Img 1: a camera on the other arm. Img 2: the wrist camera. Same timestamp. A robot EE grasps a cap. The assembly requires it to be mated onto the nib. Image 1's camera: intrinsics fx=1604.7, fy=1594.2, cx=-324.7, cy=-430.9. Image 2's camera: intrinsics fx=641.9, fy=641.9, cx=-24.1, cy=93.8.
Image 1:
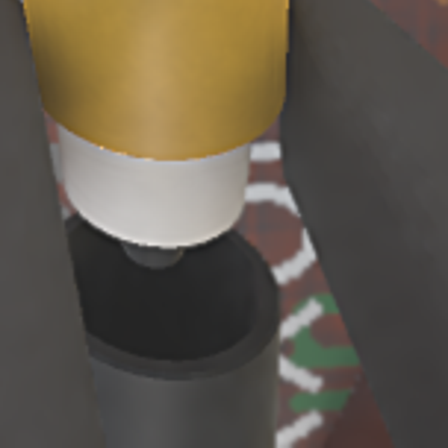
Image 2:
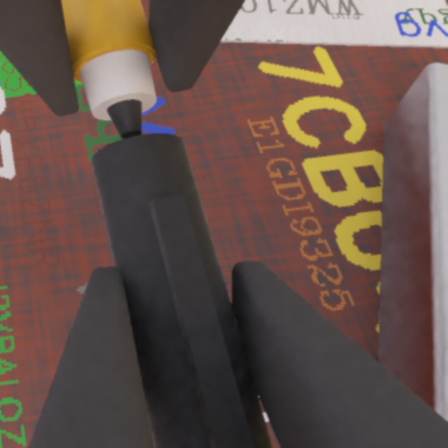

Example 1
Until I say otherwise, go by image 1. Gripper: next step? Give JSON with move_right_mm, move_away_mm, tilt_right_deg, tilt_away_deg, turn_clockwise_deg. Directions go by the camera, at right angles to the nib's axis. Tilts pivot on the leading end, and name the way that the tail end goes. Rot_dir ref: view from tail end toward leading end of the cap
{"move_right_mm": -0.2, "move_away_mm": -0.1, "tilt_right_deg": 0, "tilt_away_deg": 0, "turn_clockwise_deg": 0}
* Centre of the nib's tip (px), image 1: (152, 246)
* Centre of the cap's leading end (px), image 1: (155, 279)
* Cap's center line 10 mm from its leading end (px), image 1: (154, 390)
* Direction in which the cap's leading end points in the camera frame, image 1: [-0.10, -0.93, -0.34]
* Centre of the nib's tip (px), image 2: (131, 134)
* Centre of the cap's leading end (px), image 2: (136, 150)
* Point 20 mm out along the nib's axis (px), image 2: (160, 247)
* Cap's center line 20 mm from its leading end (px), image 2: (166, 265)
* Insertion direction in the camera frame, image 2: [-0.14, -0.89, 0.43]
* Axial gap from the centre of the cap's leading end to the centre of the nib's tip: 3.0 mm
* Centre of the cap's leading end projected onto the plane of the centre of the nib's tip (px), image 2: (132, 134)
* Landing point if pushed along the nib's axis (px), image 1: (155, 245)
